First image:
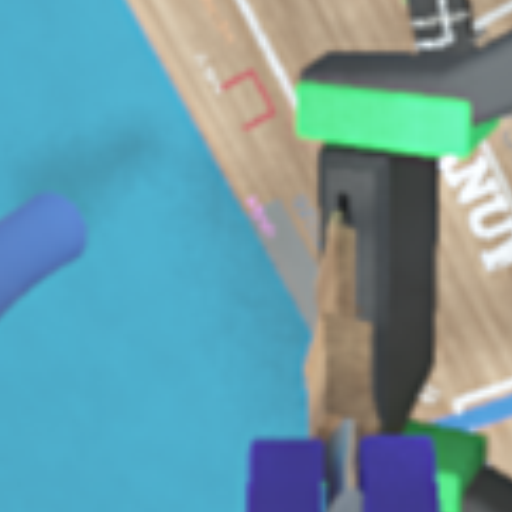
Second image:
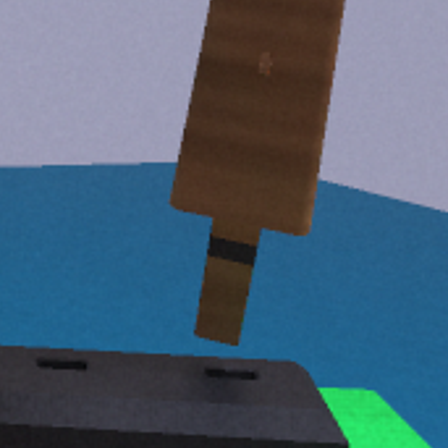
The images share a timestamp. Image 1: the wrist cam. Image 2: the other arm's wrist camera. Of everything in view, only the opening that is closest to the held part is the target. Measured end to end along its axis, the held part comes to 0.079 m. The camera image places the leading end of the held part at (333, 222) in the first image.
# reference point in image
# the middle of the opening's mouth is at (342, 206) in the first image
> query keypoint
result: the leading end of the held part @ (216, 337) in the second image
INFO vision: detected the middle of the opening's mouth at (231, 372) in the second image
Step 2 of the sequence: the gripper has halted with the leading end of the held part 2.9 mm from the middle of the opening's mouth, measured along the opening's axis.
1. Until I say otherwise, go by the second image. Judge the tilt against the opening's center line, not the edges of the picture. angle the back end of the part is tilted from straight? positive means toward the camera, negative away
+16.6°
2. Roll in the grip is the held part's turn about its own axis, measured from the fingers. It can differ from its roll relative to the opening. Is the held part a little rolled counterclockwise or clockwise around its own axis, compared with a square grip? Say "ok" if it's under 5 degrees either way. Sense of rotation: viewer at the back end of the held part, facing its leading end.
clockwise
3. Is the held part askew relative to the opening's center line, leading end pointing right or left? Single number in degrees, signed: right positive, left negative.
-4.2
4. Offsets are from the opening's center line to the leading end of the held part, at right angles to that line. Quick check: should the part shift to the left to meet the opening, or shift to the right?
It should shift to the right.
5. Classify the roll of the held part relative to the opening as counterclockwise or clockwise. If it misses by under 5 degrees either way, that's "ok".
clockwise
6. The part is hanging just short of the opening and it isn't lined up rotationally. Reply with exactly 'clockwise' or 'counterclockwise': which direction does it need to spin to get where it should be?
counterclockwise
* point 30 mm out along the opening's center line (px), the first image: (282, 292)
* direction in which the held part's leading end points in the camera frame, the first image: [0.00, -0.55, 0.83]
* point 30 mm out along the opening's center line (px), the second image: (261, 24)
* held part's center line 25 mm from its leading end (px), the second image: (262, 80)
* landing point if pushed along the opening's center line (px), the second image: (213, 368)
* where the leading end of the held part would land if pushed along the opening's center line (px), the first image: (339, 214)
